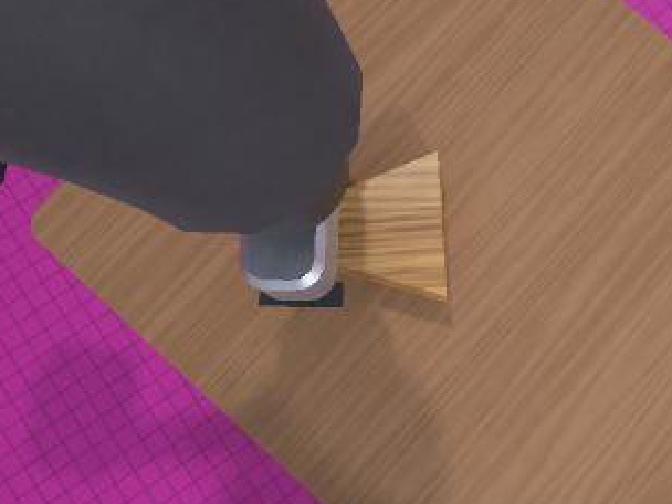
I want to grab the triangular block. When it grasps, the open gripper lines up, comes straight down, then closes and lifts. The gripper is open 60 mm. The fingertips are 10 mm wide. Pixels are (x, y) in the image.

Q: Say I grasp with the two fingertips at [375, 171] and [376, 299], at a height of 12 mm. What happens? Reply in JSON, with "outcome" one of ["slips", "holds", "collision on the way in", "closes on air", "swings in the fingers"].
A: {"outcome": "holds"}
